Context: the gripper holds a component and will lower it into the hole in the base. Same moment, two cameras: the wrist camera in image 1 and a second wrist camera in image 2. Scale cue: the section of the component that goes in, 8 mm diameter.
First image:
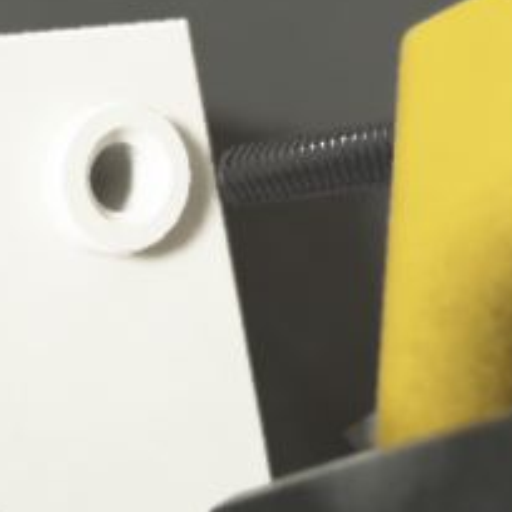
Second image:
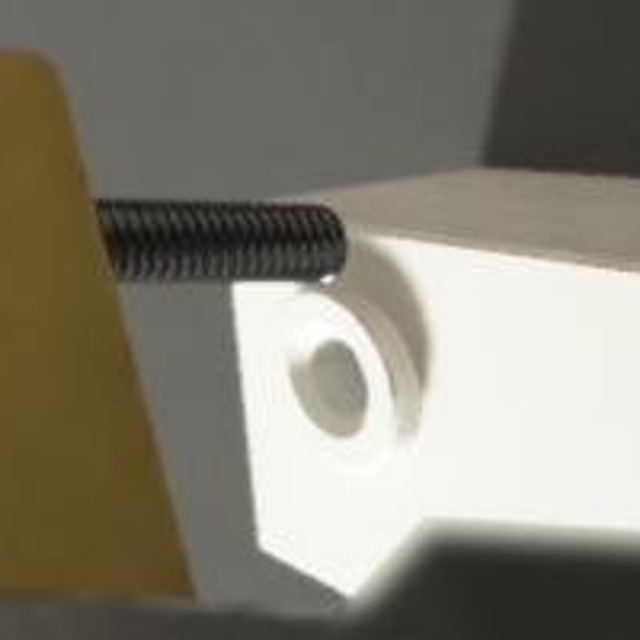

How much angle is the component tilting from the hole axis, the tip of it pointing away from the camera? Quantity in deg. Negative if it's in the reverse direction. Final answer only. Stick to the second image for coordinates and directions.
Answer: 4
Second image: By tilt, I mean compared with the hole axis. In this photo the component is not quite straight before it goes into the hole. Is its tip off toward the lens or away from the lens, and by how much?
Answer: Away from the lens, 4°
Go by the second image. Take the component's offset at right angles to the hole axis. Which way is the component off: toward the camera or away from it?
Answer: Toward the camera, 7.5 mm.
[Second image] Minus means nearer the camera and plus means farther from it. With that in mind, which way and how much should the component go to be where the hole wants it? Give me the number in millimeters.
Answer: +7.5 mm
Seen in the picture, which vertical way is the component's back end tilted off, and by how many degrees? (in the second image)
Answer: Up, 8°
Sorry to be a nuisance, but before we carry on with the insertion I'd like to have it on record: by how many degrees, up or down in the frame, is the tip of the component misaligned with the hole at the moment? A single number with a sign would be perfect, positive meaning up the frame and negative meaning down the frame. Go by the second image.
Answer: -8°
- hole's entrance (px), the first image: (129, 175)
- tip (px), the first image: (237, 176)
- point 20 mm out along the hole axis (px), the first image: (242, 153)
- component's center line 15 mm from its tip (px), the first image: (332, 161)
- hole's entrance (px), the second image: (326, 380)
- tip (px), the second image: (321, 243)
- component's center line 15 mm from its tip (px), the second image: (194, 241)
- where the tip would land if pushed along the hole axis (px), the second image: (335, 240)
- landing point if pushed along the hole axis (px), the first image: (229, 177)
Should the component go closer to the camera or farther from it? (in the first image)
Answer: Closer
